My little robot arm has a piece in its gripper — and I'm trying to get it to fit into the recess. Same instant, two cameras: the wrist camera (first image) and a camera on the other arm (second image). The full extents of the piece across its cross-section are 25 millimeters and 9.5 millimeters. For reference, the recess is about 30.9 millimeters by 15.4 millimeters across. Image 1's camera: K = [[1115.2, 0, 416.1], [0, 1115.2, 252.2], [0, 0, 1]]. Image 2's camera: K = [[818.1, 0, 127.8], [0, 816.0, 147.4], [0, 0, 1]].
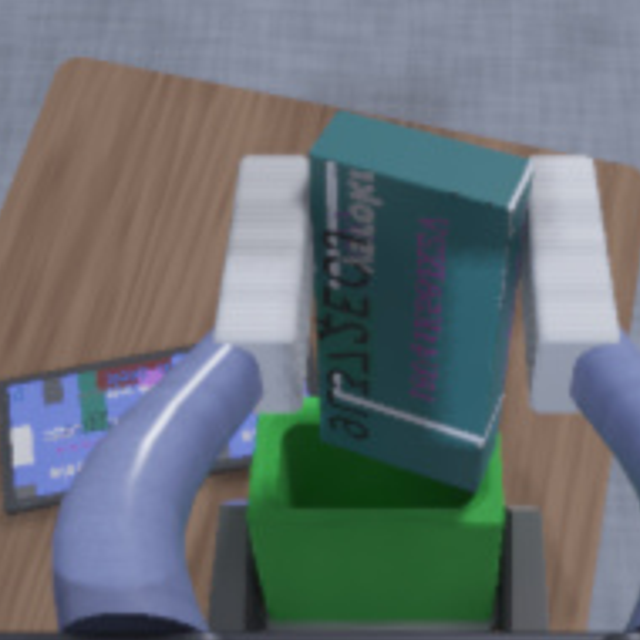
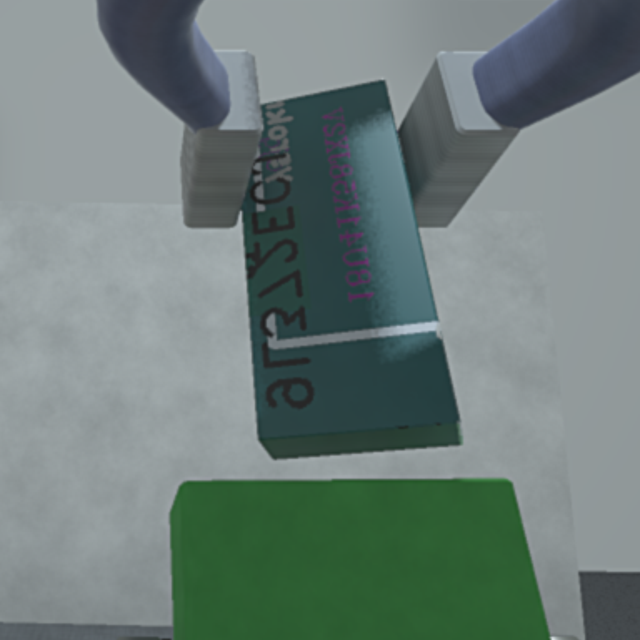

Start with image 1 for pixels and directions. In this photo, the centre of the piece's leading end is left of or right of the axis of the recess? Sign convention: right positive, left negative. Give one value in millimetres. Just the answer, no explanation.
+5
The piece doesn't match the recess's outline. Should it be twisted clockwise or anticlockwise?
anticlockwise
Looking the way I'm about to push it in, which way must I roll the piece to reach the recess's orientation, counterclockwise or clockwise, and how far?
Counterclockwise, 21°.
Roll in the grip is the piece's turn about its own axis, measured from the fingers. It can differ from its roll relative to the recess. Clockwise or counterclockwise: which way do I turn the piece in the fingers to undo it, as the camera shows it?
counterclockwise
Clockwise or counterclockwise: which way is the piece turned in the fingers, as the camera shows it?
clockwise
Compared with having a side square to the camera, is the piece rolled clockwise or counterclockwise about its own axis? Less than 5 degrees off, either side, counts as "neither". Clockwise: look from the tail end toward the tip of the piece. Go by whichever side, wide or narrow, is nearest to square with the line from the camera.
clockwise
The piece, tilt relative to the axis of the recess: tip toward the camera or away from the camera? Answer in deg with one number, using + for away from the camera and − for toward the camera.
-4
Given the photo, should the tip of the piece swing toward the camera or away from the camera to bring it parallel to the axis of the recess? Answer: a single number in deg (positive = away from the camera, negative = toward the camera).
+4
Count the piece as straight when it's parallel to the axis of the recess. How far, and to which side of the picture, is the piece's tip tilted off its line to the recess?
2° to the left
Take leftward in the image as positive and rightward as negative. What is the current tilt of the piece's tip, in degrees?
2°
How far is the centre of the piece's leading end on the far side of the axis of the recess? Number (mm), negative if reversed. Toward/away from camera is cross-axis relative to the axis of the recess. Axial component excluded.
-1
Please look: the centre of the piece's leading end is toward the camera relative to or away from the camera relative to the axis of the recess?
toward
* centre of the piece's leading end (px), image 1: (408, 442)
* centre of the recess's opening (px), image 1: (376, 457)
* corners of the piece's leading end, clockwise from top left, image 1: (344, 394), (497, 443), (477, 493), (319, 440)
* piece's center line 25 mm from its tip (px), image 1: (413, 330)
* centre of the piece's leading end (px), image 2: (360, 443)
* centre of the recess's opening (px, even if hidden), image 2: (326, 496)
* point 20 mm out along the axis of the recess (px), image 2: (306, 342)
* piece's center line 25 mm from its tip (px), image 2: (335, 270)
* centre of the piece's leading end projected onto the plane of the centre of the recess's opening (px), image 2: (368, 494)
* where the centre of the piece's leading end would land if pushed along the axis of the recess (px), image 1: (408, 463)
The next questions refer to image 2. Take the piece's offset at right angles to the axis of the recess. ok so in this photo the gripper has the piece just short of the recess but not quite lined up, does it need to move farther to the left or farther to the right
farther to the left
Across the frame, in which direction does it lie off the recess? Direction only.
right
